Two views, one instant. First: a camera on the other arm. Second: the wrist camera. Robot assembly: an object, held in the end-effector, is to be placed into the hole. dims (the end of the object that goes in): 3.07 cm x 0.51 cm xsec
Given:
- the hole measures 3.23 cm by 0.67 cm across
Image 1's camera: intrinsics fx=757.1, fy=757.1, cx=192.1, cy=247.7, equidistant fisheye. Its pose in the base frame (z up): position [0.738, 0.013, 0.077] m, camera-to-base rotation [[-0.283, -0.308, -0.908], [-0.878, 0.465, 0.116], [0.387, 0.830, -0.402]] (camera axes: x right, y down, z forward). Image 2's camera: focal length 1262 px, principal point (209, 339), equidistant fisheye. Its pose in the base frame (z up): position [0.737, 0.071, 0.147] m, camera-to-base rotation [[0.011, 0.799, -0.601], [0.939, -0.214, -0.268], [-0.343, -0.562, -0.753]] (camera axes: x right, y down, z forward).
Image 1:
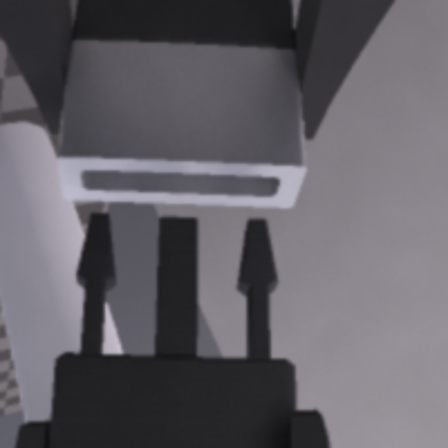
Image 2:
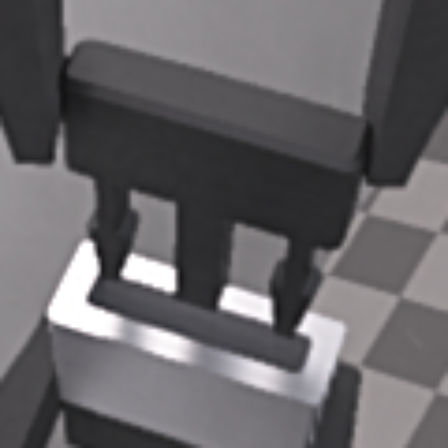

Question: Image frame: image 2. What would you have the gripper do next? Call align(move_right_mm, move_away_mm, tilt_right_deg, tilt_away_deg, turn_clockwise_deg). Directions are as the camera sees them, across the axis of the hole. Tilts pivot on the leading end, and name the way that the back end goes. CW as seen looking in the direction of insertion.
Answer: align(-0.2, 0.0, 0, 0, 0)
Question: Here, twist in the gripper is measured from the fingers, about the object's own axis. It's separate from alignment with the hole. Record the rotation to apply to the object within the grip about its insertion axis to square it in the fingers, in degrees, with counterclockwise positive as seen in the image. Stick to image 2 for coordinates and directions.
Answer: +16.4°
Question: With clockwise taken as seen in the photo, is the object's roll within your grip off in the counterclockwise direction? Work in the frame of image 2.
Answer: No
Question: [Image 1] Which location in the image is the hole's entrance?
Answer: (180, 183)
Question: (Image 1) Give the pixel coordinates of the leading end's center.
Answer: (178, 222)
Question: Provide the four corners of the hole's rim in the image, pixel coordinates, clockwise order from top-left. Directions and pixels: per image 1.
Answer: (79, 169), (282, 177), (275, 197), (82, 190)
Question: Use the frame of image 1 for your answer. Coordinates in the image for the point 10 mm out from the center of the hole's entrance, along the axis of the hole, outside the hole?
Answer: (179, 238)
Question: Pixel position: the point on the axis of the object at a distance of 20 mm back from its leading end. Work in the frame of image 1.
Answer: (175, 343)
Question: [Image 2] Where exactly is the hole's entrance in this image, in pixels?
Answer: (197, 320)
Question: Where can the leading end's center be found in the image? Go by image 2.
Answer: (200, 293)
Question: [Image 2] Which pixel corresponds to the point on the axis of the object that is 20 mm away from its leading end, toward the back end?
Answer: (206, 204)
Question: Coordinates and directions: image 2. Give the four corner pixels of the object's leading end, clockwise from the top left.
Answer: (111, 247), (304, 309), (293, 340), (97, 277)
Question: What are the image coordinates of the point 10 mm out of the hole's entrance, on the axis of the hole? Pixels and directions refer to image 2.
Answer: (200, 281)
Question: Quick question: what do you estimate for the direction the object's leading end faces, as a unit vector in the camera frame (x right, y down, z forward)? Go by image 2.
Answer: [-0.04, 0.50, 0.86]
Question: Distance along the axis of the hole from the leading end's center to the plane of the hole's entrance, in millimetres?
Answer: 7.2 mm
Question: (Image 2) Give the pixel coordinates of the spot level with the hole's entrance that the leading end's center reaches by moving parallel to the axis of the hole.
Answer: (198, 321)
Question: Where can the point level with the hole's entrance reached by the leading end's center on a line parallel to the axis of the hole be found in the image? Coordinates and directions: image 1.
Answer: (179, 183)
